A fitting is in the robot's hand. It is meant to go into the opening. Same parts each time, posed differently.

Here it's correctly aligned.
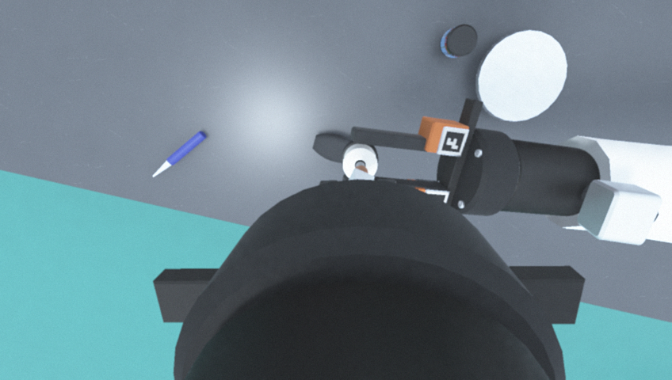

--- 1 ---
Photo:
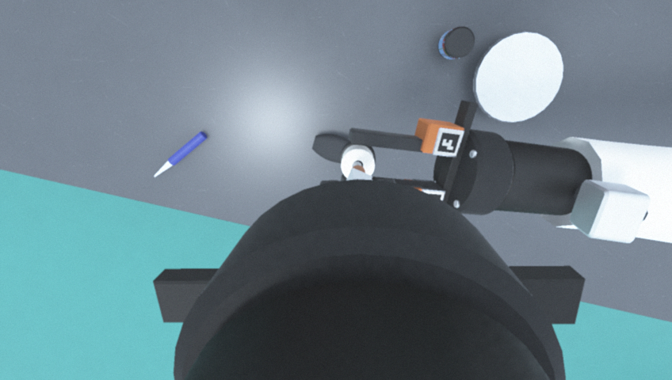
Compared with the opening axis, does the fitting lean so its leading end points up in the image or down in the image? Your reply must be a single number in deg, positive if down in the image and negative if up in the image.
0
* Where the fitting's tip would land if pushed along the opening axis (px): [356, 163]
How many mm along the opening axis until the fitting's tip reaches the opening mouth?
Hard to tell from nearly end-on: roughly 0 to 14 mm. A side view would help.

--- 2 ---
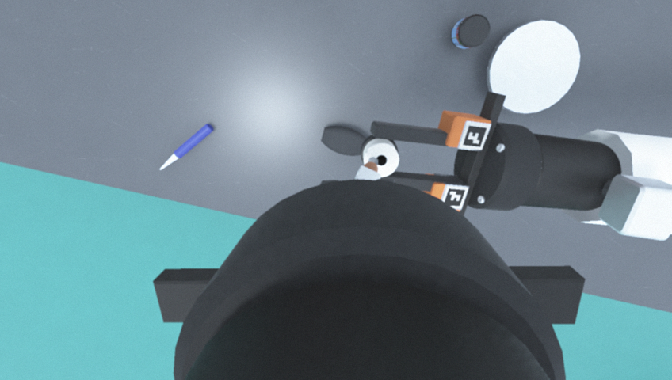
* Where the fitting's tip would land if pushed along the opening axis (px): [373, 160]
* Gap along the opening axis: 2.1 mm

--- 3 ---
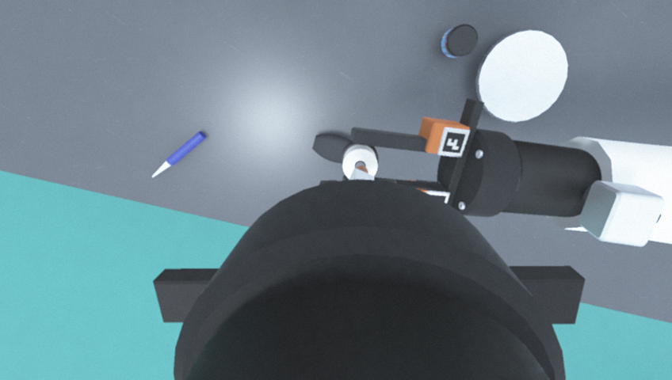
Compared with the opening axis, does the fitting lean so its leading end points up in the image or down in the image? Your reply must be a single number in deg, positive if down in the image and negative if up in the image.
0
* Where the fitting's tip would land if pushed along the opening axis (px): [360, 166]
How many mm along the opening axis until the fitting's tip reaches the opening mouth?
Hard to tell from nearly end-on: roughly 0 to 8 mm. A side view would help.

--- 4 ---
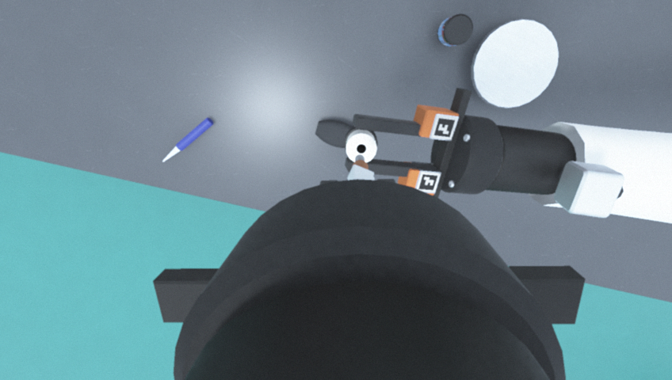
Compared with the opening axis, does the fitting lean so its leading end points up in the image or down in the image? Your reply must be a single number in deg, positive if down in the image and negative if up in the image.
-3
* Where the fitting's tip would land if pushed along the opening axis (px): [359, 146]
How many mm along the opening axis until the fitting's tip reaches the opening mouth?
Hard to tell from nearly end-on: roughly 14 to 37 mm. A side view would help.

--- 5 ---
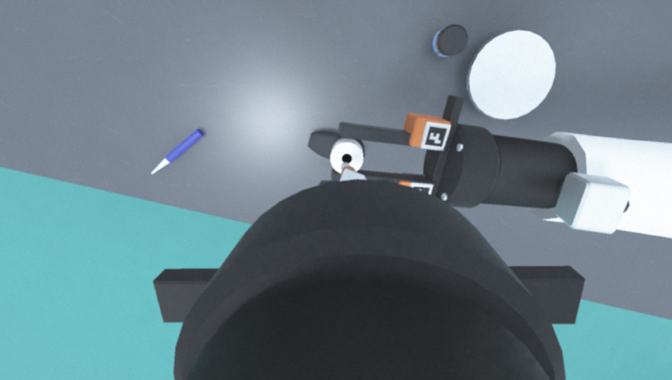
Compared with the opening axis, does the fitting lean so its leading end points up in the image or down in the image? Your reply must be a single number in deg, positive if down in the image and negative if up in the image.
0
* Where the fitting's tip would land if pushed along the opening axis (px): [345, 161]
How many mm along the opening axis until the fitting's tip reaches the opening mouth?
Hard to tell from nearly end-on: roughly 0 to 20 mm. A side view would help.

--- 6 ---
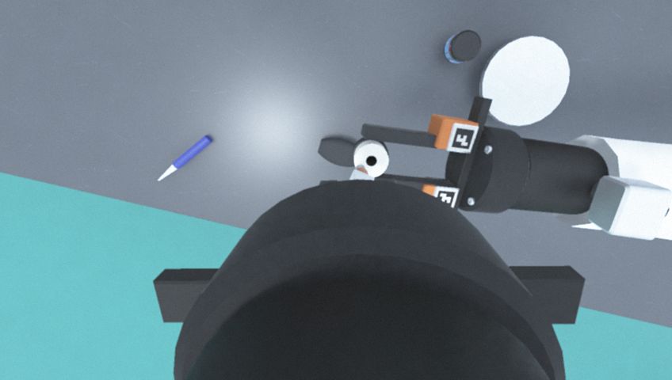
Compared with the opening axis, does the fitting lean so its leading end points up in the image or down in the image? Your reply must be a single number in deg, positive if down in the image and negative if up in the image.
0
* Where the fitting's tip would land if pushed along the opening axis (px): [360, 166]
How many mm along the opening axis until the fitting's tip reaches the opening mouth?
Hard to tell from nearly end-on: roughly 0 to 12 mm. A side view would help.

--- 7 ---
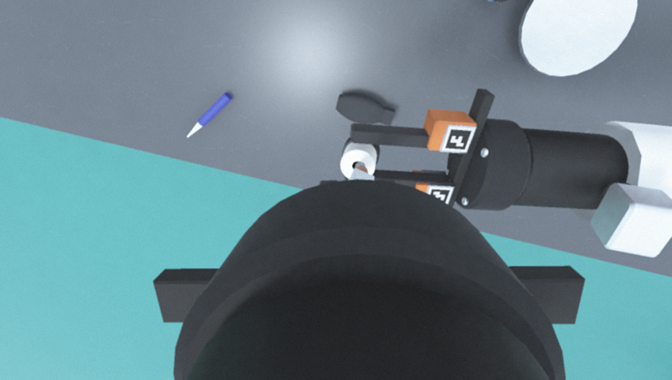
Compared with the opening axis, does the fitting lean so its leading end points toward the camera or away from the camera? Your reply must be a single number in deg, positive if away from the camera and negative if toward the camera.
13
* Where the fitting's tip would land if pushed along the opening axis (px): [360, 165]
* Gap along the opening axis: 0.8 mm
